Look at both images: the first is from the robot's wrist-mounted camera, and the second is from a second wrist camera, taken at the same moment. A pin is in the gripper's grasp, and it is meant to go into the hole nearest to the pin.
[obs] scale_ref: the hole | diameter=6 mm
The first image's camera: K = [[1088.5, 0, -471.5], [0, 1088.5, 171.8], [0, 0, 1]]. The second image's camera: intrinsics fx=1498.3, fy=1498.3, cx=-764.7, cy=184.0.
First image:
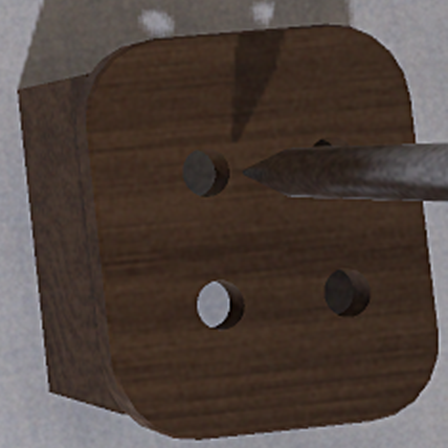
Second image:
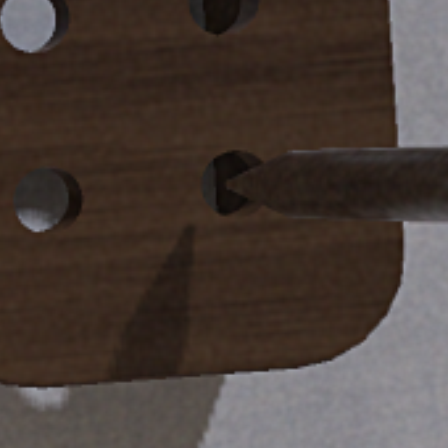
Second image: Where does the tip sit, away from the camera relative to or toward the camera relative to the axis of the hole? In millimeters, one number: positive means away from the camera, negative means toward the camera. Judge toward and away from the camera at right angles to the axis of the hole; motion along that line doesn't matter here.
-2.5
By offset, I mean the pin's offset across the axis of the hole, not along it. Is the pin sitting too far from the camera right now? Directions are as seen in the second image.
No
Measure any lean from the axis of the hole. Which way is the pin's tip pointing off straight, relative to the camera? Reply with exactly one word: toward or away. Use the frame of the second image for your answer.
toward
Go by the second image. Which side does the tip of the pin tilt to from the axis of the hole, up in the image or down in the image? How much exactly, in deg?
down, 2°
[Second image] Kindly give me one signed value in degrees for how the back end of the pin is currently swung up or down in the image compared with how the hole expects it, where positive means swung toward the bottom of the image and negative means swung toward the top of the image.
-2°
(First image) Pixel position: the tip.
[245, 172]
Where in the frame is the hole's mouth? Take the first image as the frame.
[206, 172]
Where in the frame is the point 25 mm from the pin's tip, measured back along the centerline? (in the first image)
[416, 172]
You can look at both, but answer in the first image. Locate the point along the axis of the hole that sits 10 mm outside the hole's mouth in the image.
[266, 168]
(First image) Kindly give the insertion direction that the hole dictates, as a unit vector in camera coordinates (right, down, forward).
[-0.06, 0.04, 1.00]
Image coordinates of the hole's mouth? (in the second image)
[236, 184]
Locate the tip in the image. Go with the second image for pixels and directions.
[230, 184]
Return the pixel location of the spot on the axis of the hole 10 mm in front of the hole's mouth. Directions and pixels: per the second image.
[309, 189]
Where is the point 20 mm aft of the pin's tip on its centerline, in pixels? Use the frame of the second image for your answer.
[411, 184]
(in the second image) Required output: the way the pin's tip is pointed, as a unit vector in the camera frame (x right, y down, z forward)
[0.00, 0.00, 1.00]
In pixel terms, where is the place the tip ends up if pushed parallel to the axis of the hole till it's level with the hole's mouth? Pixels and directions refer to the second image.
[207, 182]
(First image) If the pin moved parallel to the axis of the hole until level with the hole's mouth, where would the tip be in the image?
[225, 173]
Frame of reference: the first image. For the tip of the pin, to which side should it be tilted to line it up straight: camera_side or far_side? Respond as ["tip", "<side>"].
["tip", "camera_side"]
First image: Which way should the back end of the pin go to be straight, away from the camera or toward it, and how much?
Away from the camera, 3 degrees.
